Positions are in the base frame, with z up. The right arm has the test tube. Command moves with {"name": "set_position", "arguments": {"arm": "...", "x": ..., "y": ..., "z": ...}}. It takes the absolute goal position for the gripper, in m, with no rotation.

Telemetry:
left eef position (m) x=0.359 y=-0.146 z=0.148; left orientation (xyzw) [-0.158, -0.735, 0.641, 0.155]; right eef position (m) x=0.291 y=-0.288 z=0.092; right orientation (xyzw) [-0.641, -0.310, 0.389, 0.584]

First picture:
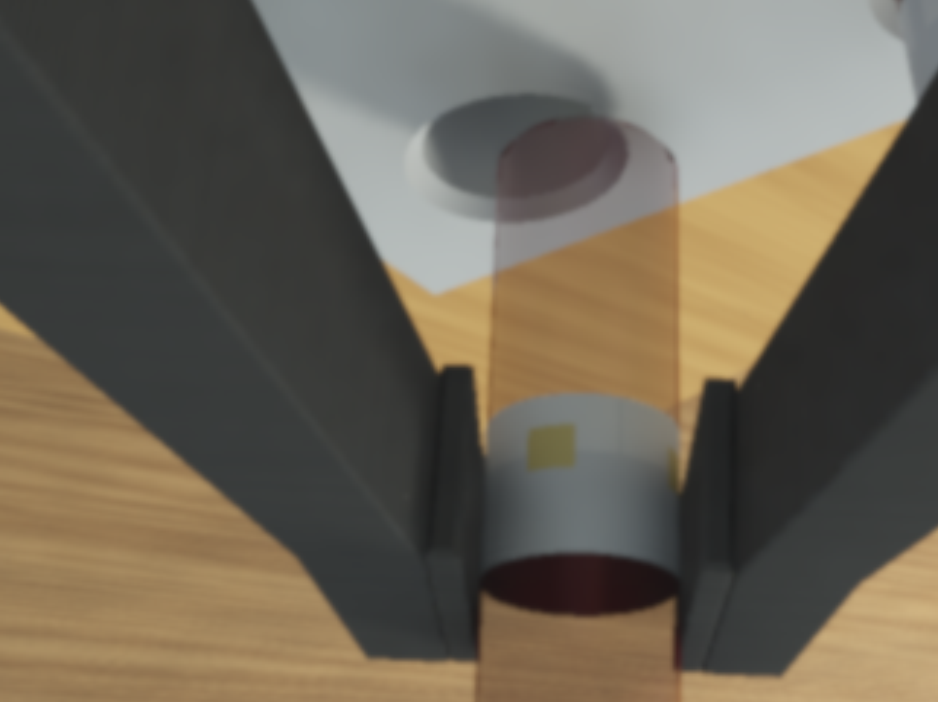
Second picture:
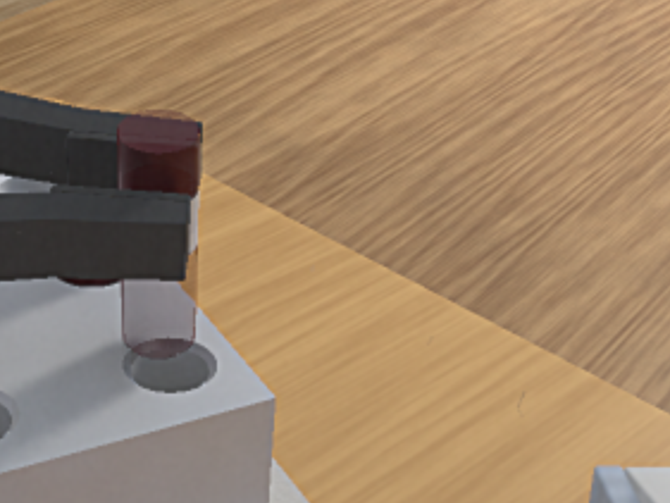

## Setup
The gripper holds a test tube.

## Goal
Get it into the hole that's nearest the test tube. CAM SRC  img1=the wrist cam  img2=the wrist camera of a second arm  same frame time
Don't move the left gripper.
{"name": "set_position", "arguments": {"arm": "left", "x": 0.359, "y": -0.146, "z": 0.148}}
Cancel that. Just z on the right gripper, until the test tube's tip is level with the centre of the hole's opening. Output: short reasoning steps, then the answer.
Now at x=0.291 y=-0.288 z=0.092
Move by x=0.000 y=0.000 z=-0.003
x: 0.291 + 0.000 = 0.291
y: -0.288 + 0.000 = -0.288
z: 0.092 - 0.003 = 0.089
Answer: {"name": "set_position", "arguments": {"arm": "right", "x": 0.291, "y": -0.288, "z": 0.089}}
